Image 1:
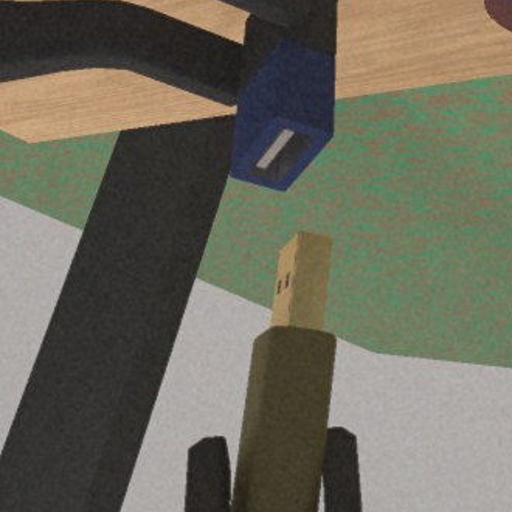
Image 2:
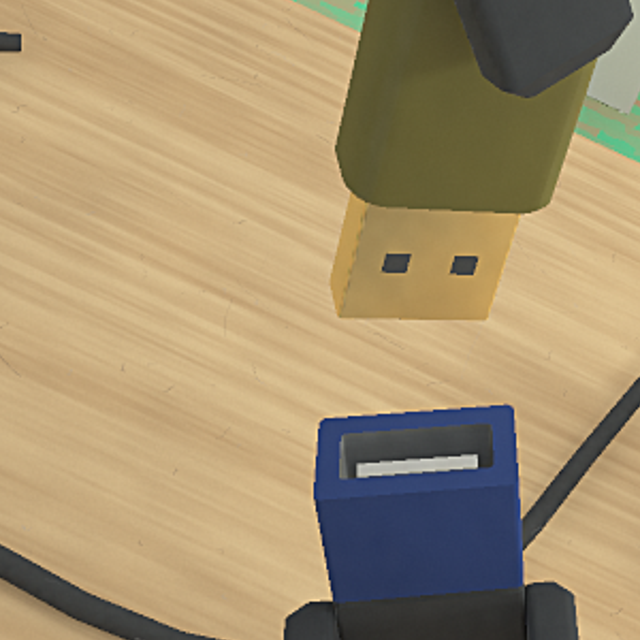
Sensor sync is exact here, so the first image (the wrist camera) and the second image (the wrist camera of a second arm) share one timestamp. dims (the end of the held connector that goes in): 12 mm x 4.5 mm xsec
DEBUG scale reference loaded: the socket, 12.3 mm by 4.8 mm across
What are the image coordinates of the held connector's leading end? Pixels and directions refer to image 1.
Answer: (306, 242)
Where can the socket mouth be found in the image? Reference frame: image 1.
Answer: (280, 156)
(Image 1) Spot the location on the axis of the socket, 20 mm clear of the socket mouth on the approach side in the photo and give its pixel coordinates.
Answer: (271, 290)
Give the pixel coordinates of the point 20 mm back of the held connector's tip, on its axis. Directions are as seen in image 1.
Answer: (286, 401)
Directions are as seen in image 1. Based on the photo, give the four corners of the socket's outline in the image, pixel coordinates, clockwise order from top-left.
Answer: (282, 127), (316, 137), (278, 182), (246, 173)
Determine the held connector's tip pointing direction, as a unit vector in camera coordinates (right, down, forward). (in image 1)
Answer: [0.09, -0.93, 0.34]
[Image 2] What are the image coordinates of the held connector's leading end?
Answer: (408, 302)
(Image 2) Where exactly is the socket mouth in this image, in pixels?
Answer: (416, 450)
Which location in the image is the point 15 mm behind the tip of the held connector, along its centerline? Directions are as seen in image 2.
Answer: (452, 145)
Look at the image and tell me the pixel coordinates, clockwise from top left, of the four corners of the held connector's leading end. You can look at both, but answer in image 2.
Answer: (328, 281), (474, 285), (488, 323), (336, 320)
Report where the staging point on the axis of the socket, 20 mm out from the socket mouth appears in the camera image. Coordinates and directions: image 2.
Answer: (395, 261)
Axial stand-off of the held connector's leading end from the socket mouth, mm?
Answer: 12.0 mm
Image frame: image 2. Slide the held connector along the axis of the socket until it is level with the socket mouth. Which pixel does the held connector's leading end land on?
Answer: (420, 409)
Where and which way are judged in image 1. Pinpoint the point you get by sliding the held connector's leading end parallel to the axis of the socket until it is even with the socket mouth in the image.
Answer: (309, 166)
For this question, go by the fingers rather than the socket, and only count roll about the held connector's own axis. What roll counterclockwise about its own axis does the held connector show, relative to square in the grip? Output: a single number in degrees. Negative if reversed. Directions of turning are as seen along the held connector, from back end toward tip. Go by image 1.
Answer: -14
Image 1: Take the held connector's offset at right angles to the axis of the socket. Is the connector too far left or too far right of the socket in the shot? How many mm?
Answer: Right, 4.0 mm
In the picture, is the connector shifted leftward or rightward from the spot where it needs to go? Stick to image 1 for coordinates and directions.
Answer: It's shifted rightward.
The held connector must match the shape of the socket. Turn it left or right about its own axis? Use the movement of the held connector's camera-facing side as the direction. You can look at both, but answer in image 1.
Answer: right
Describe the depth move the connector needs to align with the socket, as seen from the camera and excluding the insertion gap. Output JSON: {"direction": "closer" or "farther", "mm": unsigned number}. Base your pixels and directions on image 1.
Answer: {"direction": "closer", "mm": 2.0}
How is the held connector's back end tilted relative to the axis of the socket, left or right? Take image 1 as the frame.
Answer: left
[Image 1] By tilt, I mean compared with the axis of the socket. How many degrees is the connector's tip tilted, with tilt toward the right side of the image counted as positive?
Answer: 4°
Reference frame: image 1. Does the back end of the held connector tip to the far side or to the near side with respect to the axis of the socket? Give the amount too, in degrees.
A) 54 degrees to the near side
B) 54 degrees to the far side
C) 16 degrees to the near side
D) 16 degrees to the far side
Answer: D
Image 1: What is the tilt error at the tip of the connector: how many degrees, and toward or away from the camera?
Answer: 16° toward the camera
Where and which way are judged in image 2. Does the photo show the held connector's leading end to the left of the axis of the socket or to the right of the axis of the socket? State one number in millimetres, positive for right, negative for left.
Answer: 0.6
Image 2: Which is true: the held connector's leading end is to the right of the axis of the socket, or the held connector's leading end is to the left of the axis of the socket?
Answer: right
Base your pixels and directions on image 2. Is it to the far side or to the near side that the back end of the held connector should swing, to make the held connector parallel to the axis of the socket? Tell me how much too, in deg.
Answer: near side, 1 degree
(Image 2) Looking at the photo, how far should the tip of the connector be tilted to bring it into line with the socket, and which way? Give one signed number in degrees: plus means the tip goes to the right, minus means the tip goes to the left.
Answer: 17°
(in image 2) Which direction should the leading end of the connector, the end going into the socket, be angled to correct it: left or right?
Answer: right
